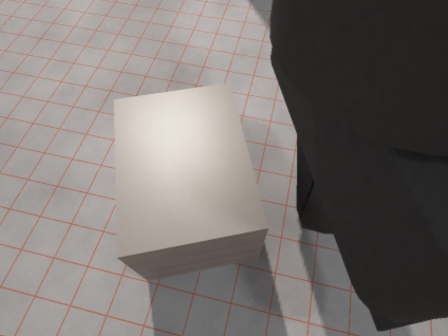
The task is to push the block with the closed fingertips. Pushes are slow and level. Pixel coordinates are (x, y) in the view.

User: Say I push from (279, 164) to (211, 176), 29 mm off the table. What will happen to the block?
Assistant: It slides along with almost no turn.
